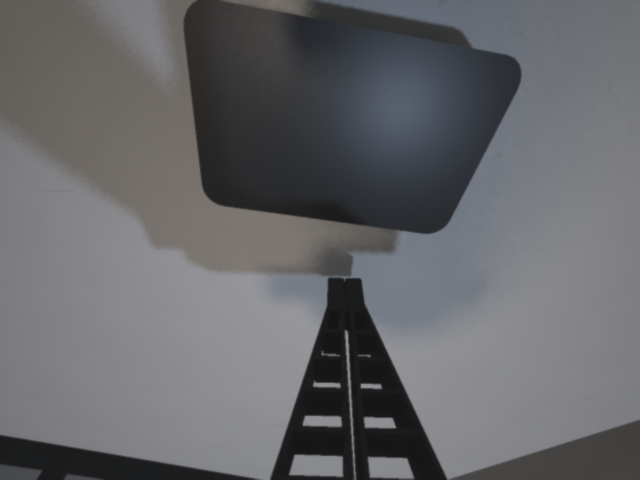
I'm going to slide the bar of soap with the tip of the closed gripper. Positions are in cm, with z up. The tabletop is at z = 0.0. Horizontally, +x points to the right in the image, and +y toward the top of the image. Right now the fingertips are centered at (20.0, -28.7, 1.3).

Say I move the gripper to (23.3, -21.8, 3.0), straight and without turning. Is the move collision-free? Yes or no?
No
